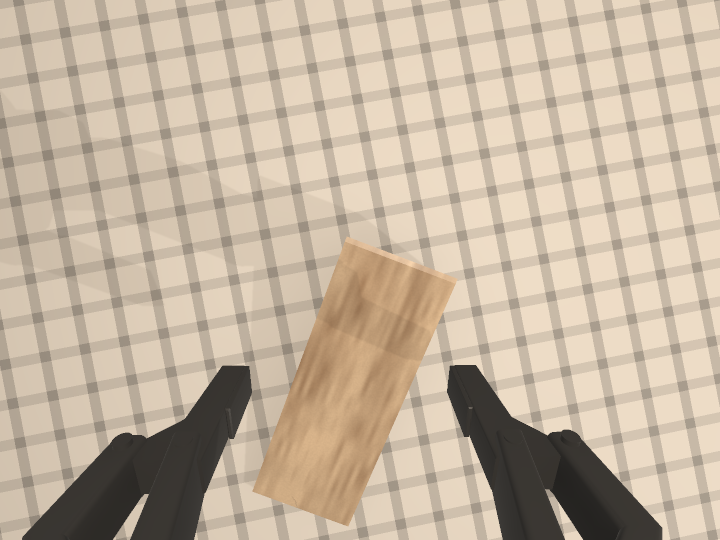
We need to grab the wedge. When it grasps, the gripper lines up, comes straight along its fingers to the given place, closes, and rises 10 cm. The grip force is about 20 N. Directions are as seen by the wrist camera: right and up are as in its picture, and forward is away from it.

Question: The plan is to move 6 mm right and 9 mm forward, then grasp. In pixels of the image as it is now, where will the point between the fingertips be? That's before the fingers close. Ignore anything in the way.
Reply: [365, 371]

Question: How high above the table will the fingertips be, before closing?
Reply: 22 mm

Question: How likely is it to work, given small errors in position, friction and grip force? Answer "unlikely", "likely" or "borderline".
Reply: unlikely

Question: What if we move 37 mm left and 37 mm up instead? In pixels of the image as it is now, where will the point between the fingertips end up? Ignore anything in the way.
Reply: [247, 273]

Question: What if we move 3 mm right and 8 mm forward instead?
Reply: [359, 372]

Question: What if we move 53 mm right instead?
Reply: [499, 378]

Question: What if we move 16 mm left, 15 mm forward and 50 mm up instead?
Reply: [311, 240]
